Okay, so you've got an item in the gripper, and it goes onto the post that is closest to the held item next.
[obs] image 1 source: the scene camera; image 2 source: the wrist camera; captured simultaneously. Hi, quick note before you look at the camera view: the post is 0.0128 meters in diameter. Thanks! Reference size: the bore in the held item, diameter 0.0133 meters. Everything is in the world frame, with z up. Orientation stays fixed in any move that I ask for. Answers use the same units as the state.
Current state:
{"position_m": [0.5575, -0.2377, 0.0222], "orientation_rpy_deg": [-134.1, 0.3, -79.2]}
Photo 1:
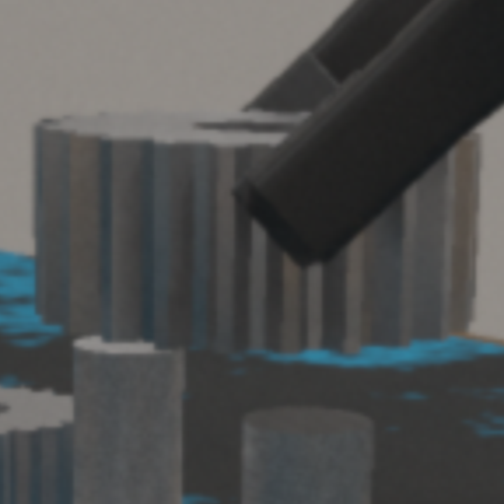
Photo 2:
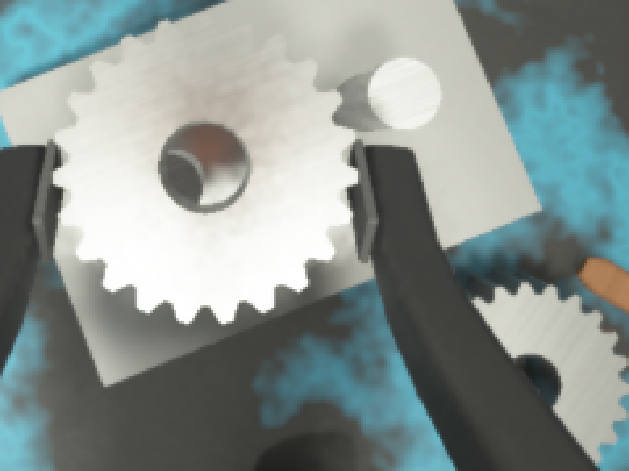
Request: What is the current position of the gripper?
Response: [0.5575, -0.2377, 0.0222]
